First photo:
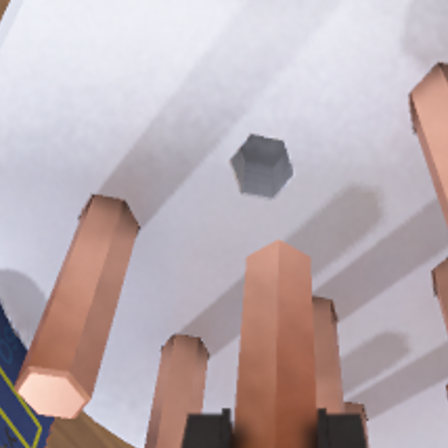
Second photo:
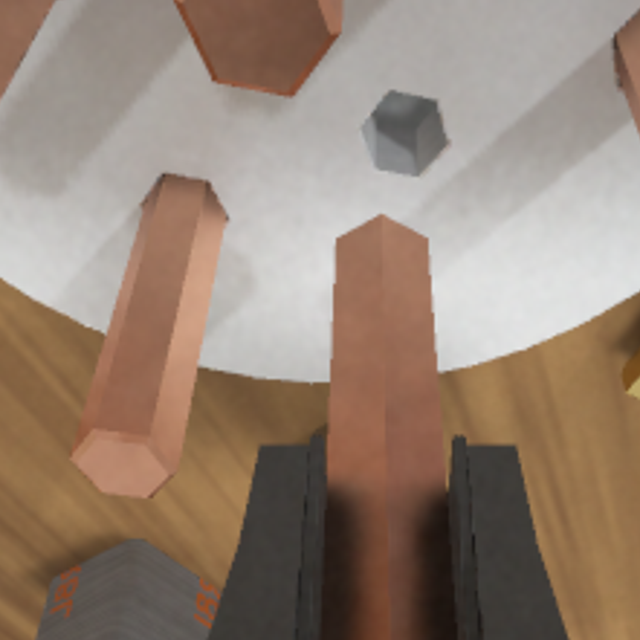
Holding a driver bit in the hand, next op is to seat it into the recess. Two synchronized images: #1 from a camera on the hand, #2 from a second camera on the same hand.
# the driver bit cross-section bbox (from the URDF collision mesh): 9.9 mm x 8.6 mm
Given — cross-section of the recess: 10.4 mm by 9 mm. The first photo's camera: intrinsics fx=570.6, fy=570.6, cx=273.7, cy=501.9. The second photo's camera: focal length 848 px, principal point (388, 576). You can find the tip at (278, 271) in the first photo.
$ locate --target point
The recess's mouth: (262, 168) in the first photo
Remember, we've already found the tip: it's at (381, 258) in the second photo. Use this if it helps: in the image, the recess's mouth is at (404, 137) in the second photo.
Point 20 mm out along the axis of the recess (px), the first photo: (259, 234)
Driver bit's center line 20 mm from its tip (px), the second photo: (384, 402)
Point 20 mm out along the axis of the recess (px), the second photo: (408, 236)
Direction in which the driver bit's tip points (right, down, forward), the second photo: [-0.01, -0.81, 0.59]
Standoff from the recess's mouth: 26 mm
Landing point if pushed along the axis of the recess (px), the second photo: (381, 122)
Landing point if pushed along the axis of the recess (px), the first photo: (278, 179)
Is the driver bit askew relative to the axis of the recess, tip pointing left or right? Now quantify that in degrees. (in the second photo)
1 degree left
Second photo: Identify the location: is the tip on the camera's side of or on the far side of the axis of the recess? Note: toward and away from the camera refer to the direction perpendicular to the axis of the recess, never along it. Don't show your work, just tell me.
Camera's side
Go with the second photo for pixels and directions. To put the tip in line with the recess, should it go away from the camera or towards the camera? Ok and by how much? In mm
2 mm away
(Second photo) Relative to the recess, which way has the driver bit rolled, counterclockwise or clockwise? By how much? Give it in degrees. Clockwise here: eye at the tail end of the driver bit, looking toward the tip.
19 degrees clockwise
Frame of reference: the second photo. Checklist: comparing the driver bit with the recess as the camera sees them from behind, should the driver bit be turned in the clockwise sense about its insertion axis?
No
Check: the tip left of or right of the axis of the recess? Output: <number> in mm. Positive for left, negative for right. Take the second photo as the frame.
3
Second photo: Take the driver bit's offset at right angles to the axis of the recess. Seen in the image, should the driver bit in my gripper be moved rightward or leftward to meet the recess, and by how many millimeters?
Rightward, 3 mm
